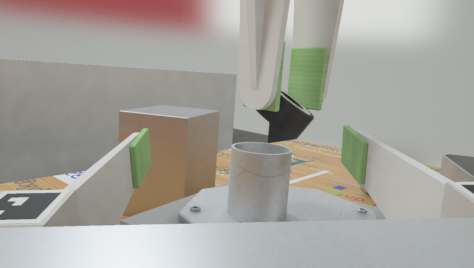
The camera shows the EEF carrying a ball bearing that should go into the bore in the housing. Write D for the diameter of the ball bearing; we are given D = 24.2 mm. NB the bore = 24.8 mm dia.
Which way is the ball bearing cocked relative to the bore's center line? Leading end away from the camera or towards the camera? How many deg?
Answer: away, 6°
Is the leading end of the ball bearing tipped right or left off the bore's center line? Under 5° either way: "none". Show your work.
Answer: Leading end at (274, 119)
10 mm back along its center line: (289, 100)
If it were straight, that would be at (276, 95)
The difference has a component of 13.6 px right
At about 2.48 px/mm, that's 13.6 / 2.48 = 5.5 mm
Its top leans asin(5.5 / 10) = 33° that way, so its leading end points left
Final answer: left
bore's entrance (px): (261, 147)
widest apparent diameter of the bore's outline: 55 px
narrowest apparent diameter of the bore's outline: 10 px
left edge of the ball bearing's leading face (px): (250, 101)
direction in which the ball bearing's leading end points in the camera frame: [-0.59, 0.76, 0.25]
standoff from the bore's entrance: 14.5 mm
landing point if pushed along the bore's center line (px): (271, 154)
